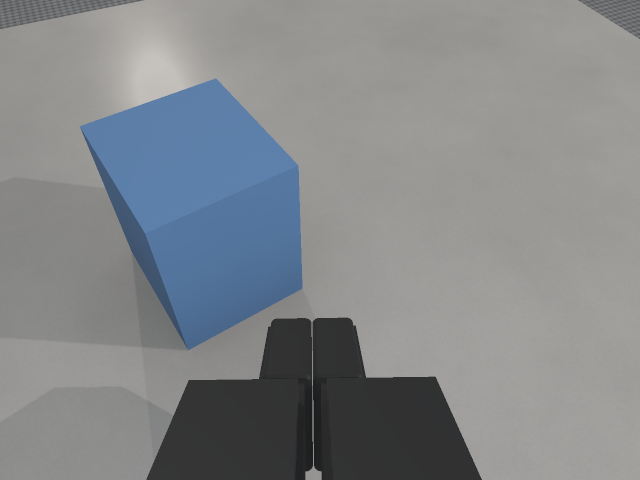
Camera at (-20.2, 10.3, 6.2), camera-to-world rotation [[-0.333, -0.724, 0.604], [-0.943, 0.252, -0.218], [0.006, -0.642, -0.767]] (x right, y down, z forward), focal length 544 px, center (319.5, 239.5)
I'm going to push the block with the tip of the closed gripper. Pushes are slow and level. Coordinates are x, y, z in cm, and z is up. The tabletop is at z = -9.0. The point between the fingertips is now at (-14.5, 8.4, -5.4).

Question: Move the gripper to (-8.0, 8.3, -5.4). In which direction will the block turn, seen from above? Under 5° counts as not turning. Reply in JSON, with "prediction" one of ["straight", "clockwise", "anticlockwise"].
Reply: {"prediction": "anticlockwise"}

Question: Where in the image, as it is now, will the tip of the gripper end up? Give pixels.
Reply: (248, 178)

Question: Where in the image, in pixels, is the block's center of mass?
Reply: (202, 215)

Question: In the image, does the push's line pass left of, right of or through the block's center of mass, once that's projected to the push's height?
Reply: Right of it

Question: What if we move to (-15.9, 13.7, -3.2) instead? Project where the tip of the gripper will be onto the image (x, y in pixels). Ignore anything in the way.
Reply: (38, 465)

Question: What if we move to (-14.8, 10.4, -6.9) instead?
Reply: (241, 425)
